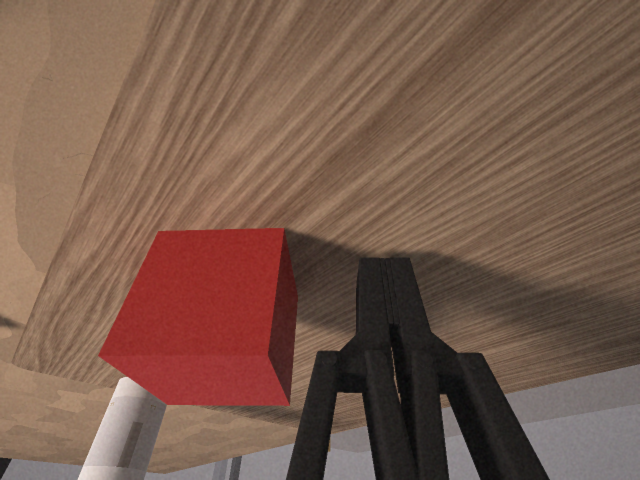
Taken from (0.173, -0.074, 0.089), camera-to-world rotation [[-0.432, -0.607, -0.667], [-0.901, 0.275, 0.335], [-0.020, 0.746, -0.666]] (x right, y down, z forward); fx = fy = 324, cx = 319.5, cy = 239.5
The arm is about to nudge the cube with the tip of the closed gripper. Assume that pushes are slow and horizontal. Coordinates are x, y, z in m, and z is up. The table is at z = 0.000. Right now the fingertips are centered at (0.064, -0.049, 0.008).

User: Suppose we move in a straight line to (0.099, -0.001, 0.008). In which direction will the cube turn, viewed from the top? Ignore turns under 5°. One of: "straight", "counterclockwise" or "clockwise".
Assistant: counterclockwise

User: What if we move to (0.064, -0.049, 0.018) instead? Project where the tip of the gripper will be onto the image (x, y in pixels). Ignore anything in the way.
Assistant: (384, 293)

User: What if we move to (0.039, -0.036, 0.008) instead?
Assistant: (372, 305)

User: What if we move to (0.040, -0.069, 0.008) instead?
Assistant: (442, 290)

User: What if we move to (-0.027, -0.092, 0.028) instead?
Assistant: (521, 378)

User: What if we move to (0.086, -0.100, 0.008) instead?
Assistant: (514, 196)
